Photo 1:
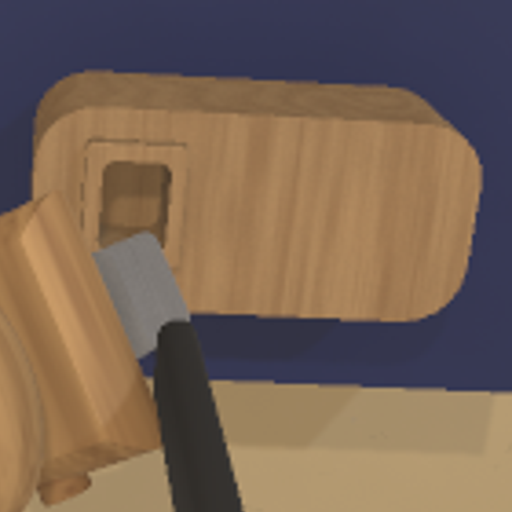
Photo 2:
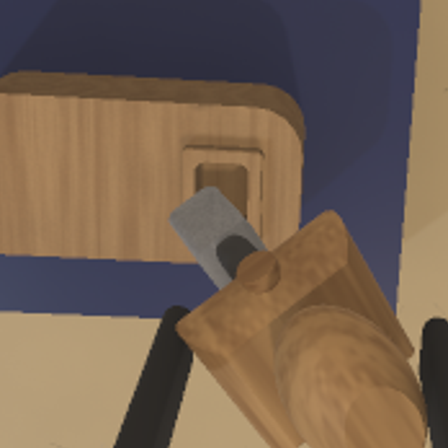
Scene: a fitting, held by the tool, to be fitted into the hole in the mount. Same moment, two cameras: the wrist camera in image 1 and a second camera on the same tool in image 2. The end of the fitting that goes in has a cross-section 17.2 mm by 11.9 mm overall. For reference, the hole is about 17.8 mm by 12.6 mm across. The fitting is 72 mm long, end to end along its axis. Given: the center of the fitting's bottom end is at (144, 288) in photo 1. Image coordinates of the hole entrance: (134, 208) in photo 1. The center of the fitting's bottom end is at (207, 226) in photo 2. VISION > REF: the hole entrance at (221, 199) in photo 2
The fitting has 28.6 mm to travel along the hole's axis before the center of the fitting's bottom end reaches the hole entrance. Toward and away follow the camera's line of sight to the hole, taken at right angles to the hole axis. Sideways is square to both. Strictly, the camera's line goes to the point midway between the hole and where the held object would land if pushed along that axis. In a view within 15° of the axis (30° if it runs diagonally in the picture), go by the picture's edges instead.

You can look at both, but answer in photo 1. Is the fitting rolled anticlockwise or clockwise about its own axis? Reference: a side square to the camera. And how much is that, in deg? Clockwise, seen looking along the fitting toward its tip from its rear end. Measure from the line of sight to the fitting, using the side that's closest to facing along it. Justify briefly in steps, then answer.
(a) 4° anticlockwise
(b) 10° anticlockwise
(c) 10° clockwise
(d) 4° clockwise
Across its tip, its midline runs from (124, 242) to (164, 334)
Square to the camera, that would run from (121, 244) to (167, 333)
So it's rolled about 4° clockwise
Answer: d
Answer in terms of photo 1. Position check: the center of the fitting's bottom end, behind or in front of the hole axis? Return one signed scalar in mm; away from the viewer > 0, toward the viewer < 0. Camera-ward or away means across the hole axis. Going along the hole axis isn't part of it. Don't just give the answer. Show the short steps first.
Photo 1: tip at (144, 288), hole at (134, 208)
Photo 2: tip at (207, 226), hole at (221, 199)
Let g be the gap along the axis, d the offset away from photo 1's camera, and s the offset to the right in photo 1
s ≈ -1.0 mm
In photo 1 it looks 13.2 mm out along the axis: 0.35 g + 0.94 d + 0.01 s = 13.2
In photo 2 it looks 6.1 mm out along the axis: 0.33 g - 0.81 d + 0.49 s = 6.1
Solving: g = 28.5 mm, d = 3.5 mm
Answer: +3.5
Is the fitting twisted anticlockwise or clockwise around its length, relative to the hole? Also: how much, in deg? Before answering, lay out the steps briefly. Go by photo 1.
Across its tip, its midline runs from (124, 242) to (164, 334)
Matched to the hole, that would run from (149, 240) to (139, 336)
So it's rolled about 32° anticlockwise
Answer: 32° anticlockwise
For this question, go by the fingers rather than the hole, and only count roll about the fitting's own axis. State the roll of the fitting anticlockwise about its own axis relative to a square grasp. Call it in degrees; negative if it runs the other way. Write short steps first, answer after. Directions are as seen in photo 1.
Across its tip, its midline runs from (124, 242) to (164, 334)
Square in the fingers, that would run from (147, 239) to (141, 336)
So it's rolled about 30° anticlockwise
Answer: +30
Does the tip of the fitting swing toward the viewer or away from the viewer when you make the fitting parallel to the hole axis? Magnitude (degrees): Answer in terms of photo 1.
16° toward
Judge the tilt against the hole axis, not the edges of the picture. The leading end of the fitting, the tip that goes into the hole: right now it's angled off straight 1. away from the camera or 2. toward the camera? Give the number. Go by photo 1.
1
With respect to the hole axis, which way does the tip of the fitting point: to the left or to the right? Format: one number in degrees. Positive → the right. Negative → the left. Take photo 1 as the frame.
+25
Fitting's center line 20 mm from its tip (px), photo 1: (91, 316)
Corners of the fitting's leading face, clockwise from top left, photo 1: (96, 254), (153, 230), (193, 323), (135, 345)
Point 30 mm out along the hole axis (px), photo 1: (147, 272)
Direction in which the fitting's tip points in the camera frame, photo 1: [0.45, -0.14, 0.88]
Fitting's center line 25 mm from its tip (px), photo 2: (257, 284)
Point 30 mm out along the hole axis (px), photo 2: (206, 244)
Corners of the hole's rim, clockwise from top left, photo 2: (194, 161), (248, 164), (246, 236), (194, 233)
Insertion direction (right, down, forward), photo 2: [-0.03, -0.33, 0.94]
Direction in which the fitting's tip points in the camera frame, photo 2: [-0.49, -0.43, 0.75]
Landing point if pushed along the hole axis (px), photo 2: (221, 185)
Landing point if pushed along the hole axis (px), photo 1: (132, 226)
